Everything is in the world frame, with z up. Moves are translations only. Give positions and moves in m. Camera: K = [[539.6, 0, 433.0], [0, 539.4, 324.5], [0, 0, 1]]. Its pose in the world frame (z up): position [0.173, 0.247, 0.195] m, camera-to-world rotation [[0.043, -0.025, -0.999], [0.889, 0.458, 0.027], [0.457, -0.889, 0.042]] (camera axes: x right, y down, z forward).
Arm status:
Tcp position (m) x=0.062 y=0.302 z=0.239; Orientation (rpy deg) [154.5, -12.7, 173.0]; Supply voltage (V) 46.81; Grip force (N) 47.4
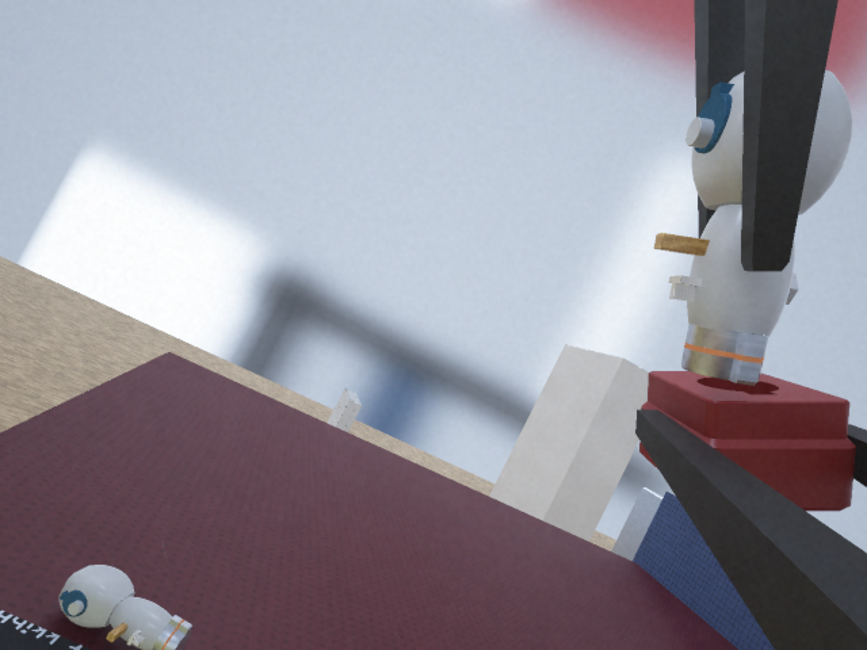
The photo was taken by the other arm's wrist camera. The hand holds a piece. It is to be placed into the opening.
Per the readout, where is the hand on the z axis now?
0.239 m
